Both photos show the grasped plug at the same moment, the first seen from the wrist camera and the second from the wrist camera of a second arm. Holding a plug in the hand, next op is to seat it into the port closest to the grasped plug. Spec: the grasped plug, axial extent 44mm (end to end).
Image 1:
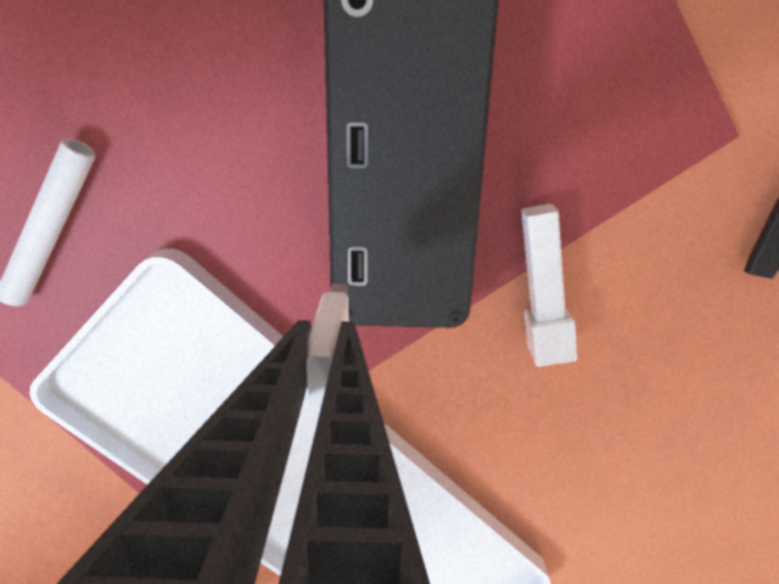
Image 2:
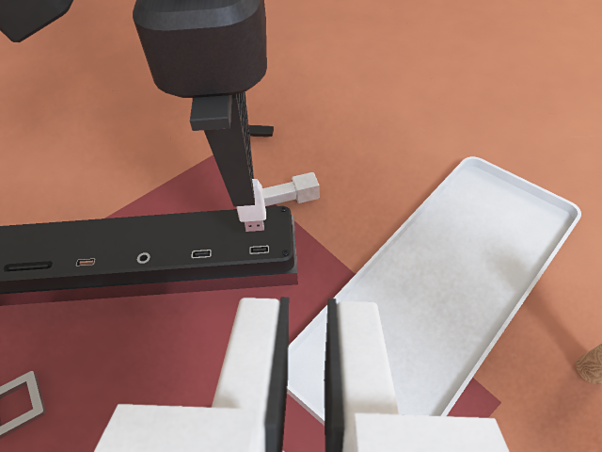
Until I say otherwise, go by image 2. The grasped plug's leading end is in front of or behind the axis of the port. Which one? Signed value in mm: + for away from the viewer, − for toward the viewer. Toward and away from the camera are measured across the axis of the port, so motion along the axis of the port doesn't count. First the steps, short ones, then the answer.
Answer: Image 2: tip at (255, 228), port at (259, 249)
Image 1: tip at (340, 301), port at (357, 266)
Let g be the gap along the axis, d the offset away from image 2's camera, and s the offset to the right in image 2
s ≈ 0.0 mm
In image 2 it looks 14.4 mm out along the axis: 0.59 g + 0.81 d = 14.4
In image 1 it looks -3.1 mm across the axis (right is positive): 0.94 d + 0.34 s = -3.1
Solving: g = 28.9 mm, d = -3.3 mm
Final answer: -3.3
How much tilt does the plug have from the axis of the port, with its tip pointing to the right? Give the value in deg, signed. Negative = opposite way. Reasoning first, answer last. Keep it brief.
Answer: Tip at (255, 228)
20 mm back along its center line: (251, 209)
If it were straight, that would be at (251, 209)
The difference has a component of 0.0 px to the left
At about 1.59 px/mm, that's 0.0 / 1.59 = 0.0 mm
Its rear end leans asin(0.0 / 20) = 0° that way
Final answer: 0
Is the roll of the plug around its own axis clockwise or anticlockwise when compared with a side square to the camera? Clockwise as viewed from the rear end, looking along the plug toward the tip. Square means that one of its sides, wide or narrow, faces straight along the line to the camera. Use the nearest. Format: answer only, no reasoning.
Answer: clockwise
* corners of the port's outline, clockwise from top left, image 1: (350, 249), (364, 250), (364, 282), (350, 282)
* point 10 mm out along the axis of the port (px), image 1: (355, 277)
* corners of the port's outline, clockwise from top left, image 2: (250, 247), (267, 246), (267, 251), (250, 253)
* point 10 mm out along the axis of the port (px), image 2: (257, 241)
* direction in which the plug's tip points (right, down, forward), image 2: [0.04, 0.62, 0.79]
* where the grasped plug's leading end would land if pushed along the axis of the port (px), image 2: (259, 253)
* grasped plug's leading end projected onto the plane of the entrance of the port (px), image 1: (348, 267)
